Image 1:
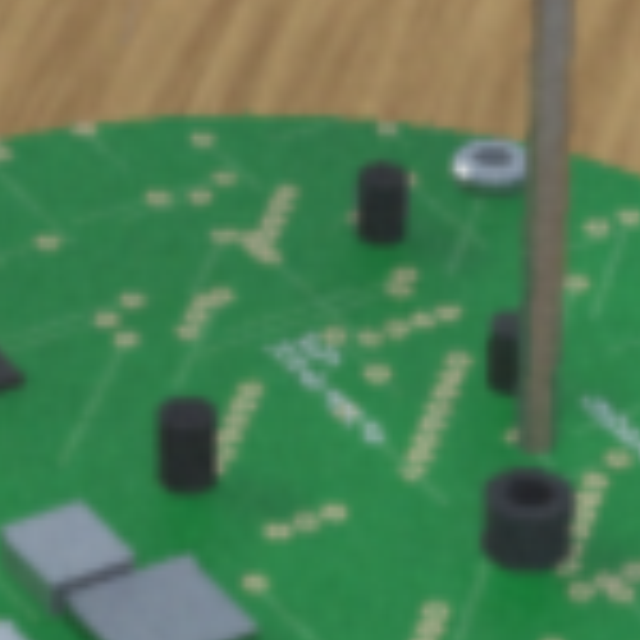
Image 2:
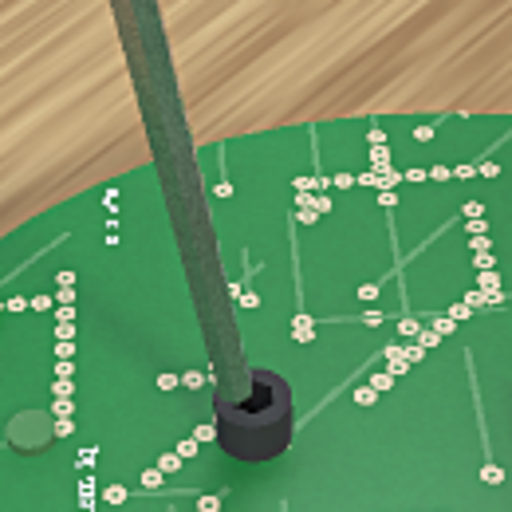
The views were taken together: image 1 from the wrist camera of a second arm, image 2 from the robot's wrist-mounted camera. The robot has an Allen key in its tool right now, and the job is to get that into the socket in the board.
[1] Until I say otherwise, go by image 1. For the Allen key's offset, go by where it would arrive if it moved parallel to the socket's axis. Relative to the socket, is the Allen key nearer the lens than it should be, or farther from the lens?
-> Farther

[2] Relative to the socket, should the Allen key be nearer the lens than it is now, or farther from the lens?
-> Nearer

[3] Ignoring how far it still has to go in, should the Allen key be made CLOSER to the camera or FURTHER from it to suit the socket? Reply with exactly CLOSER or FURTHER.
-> CLOSER

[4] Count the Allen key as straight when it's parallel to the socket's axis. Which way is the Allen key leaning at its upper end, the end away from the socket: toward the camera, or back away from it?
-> Back away from it

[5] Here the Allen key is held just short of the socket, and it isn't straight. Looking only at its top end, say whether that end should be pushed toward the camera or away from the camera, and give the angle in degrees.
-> Toward the camera, 11°
